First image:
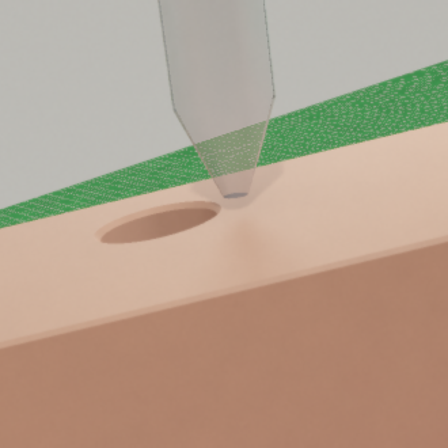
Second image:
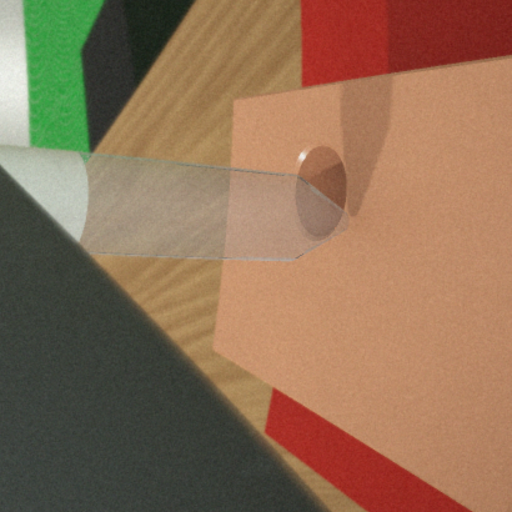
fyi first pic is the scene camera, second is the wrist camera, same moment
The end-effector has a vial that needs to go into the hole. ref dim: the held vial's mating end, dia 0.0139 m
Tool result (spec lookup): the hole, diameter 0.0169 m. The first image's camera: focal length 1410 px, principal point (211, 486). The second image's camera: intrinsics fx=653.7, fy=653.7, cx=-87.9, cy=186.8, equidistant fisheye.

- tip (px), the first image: (235, 195)
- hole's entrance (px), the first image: (157, 221)
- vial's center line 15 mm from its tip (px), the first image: (221, 83)
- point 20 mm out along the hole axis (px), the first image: (123, 78)
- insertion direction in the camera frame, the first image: [0.21, 0.89, 0.41]
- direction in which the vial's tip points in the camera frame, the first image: [0.13, 0.91, 0.39]
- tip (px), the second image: (342, 221)
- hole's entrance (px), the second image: (316, 190)
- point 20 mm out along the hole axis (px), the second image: (227, 184)
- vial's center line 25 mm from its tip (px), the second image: (227, 213)
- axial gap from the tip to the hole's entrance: 2.1 mm
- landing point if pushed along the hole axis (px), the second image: (351, 221)
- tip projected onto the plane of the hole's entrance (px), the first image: (238, 210)
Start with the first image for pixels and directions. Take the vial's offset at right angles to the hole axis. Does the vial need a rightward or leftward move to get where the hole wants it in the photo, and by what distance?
Leftward, 11.4 mm
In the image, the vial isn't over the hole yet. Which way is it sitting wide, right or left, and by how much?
Right, 11.4 mm
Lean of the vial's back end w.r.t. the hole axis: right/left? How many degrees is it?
5 deg right
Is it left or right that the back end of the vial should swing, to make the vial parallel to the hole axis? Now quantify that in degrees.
5 deg left
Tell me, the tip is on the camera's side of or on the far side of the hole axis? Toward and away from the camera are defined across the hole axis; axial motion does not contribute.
camera's side
